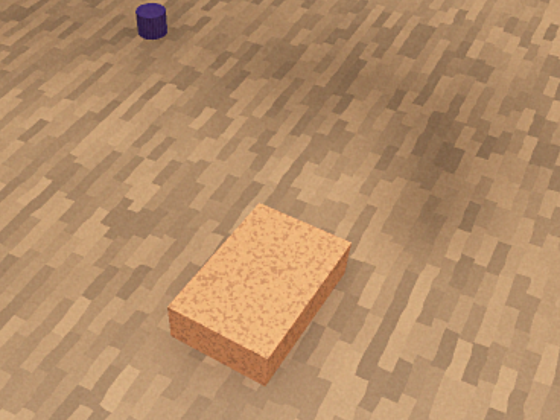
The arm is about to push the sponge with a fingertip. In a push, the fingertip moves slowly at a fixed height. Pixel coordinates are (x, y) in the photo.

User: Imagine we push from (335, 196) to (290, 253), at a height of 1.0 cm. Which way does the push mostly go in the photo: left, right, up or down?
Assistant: down

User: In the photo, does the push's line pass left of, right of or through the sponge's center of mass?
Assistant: Through it

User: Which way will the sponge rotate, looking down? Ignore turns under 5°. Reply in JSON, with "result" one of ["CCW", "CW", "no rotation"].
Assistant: {"result": "no rotation"}
